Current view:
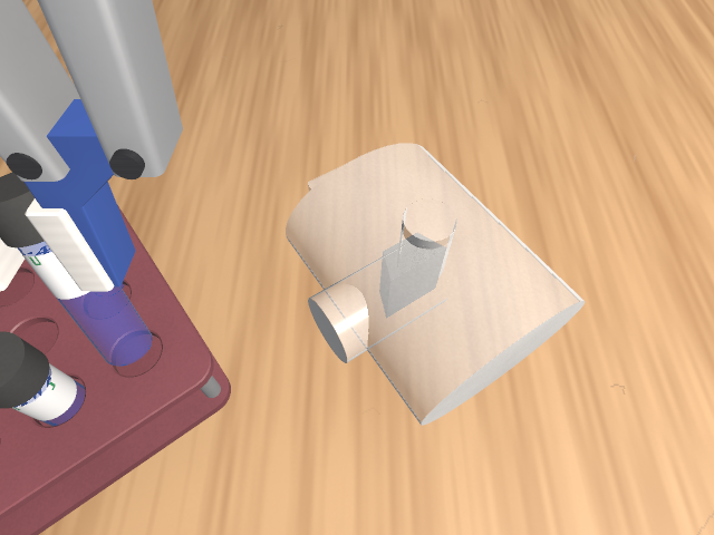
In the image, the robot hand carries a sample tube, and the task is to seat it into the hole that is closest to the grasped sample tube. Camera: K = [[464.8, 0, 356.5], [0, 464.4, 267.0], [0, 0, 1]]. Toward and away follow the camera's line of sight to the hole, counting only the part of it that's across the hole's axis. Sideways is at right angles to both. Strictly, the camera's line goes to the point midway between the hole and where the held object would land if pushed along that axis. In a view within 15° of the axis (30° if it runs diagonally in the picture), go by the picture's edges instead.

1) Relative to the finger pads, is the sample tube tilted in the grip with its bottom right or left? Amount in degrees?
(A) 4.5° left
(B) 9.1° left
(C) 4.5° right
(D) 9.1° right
D
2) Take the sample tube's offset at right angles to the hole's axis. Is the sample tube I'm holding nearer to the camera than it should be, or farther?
It's nearer than it should be.
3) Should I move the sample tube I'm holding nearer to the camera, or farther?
I should move it farther.
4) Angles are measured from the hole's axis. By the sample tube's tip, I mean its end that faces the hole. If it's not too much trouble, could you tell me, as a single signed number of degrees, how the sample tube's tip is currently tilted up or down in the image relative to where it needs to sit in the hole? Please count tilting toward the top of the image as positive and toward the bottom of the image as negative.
-8.1°
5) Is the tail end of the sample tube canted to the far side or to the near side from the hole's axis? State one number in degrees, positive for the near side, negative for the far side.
-18.6
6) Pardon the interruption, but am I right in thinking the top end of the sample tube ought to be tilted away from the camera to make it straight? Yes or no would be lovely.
No
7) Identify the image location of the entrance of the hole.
(135,352)
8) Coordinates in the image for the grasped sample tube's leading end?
(130,349)
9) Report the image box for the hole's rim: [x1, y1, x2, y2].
[110, 329, 161, 375]
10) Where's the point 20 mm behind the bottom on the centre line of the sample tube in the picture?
(89,291)
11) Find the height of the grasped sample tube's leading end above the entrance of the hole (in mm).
11
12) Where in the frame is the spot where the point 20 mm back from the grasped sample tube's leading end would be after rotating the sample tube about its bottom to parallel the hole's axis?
(92,313)
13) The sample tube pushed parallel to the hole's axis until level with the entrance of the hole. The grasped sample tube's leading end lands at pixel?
(146,364)
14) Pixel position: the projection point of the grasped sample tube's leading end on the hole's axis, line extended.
(119,336)
